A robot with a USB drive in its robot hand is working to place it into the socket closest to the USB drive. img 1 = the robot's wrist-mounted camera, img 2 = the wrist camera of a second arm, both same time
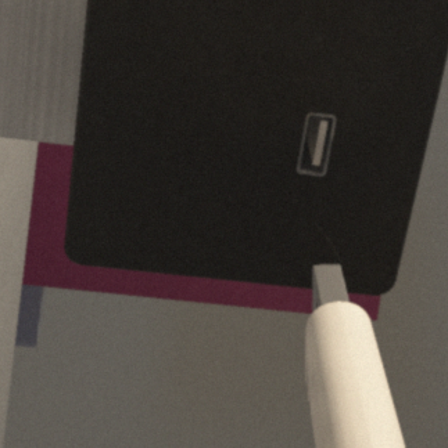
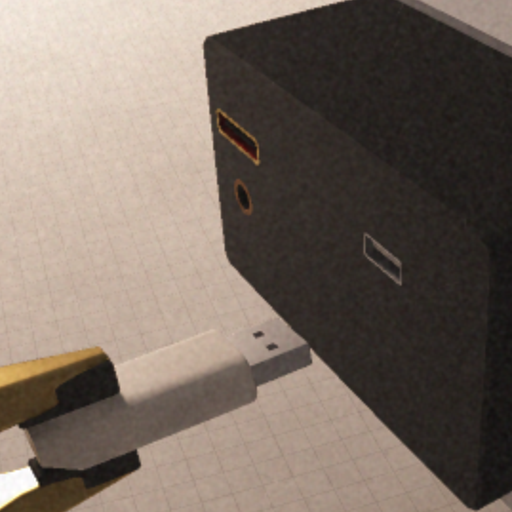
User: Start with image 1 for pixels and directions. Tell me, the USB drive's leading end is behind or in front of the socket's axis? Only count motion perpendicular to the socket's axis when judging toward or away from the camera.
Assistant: behind
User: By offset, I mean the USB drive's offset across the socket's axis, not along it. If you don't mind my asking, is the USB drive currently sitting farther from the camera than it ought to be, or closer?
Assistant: farther
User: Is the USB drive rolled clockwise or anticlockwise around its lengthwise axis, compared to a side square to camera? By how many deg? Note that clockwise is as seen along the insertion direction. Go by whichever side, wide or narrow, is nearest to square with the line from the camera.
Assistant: 10° clockwise
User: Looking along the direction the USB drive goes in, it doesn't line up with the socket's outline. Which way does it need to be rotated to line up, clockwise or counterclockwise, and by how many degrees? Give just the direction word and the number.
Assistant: clockwise 9
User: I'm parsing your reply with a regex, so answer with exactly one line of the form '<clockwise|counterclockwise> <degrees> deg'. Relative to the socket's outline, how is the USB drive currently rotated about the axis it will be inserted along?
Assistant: counterclockwise 9 deg
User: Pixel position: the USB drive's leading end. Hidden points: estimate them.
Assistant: (325, 295)
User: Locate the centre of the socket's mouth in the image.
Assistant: (316, 144)
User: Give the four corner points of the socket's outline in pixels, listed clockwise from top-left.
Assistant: (309, 114), (333, 117), (323, 174), (298, 171)
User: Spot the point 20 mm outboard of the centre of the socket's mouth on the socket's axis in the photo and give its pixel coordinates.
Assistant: (331, 205)
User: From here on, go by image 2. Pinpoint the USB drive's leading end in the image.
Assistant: (295, 340)
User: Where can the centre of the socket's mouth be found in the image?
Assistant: (382, 258)
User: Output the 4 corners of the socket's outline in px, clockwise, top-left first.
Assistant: (365, 234), (400, 263), (400, 283), (366, 254)
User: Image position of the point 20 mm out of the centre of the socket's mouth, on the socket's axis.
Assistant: (295, 293)
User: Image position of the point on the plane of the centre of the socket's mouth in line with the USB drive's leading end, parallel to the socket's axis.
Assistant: (419, 288)
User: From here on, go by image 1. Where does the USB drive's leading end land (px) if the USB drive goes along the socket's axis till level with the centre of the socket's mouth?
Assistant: (306, 200)
